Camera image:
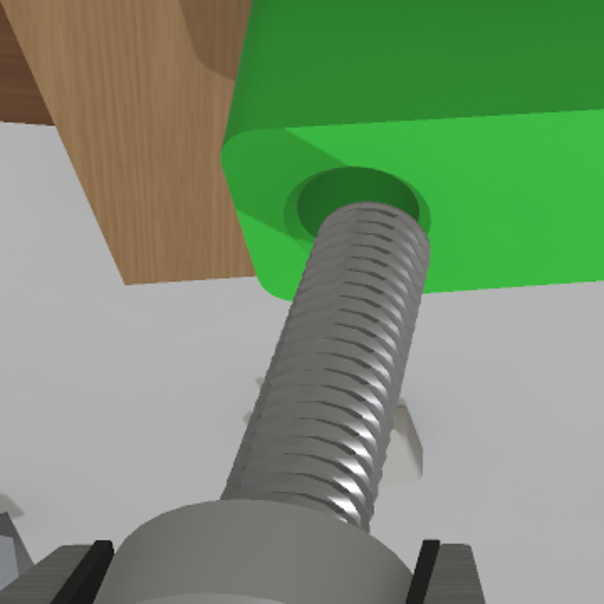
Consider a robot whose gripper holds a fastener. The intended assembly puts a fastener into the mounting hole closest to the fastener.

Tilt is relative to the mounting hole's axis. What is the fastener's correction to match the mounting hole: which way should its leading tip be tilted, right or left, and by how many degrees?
Left, 8 degrees
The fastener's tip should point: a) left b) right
a
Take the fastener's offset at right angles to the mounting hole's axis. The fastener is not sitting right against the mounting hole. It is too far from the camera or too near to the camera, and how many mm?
Too far from the camera, by 3 mm.
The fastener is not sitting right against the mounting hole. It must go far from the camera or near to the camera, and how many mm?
Near to the camera, by 3 mm.
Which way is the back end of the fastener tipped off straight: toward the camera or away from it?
The back end is tipped toward the camera.
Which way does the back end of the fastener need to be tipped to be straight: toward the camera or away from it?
The back end needs to be tipped away from the camera.
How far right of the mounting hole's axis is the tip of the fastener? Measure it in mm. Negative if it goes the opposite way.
3
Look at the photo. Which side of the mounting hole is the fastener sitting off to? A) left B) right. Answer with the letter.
B
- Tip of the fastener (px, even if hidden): (374, 245)
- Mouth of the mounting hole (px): (358, 219)
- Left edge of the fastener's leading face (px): (321, 237)
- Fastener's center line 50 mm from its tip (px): (310, 463)
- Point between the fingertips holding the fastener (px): (272, 567)
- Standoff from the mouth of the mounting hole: 3 mm
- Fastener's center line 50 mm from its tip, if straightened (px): (358, 498)
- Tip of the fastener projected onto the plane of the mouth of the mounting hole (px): (375, 232)
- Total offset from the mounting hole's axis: 4 mm
